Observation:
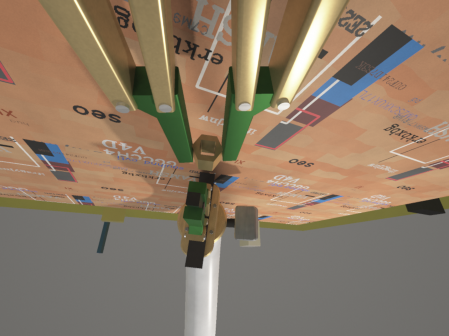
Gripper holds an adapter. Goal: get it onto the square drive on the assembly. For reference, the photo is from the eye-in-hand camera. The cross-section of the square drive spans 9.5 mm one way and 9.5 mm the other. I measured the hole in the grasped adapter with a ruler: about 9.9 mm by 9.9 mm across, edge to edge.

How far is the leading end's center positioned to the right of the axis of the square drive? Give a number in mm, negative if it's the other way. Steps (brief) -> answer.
Leading end at [206, 159], square drive at [193, 198]
Gap along the axis ≈ 1.9 mm
Pushed straight on, it lands at [206, 159]
Its miss has a component of 12.5 px to the right
Scale that way ≈ 1.39 px/mm
Offset = 12.5 / 1.39 = 9.0 mm
So: +9.0

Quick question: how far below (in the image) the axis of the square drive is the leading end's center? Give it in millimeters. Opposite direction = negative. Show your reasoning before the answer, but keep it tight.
Leading end at [206, 159], square drive at [193, 198]
Gap along the axis ≈ 1.9 mm
Pushed straight on, it lands at [206, 159]
Its miss has a component of 39.1 px toward the top of the picture
Scale that way ≈ 1.34 px/mm
Offset = 39.1 / 1.34 = 29.2 mm
So: -29.2

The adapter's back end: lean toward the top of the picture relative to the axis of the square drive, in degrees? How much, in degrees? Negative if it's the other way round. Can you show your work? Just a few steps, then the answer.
Leading end at [206, 159]
20 mm back along its center line: [207, 149]
If it were straight, that would be at [206, 149]
The difference has a component of 0.1 px toward the bottom of the picture
At about 1.45 px/mm, that's 0.1 / 1.45 = 0.1 mm
Its back end leans asin(0.1 / 20) = 0° that way
So: 0
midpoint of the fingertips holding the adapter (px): [207, 152]
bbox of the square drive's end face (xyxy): [185, 191, 200, 206]
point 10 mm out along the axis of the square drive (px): [191, 196]
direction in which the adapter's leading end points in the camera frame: [-0.10, 0.27, 0.96]
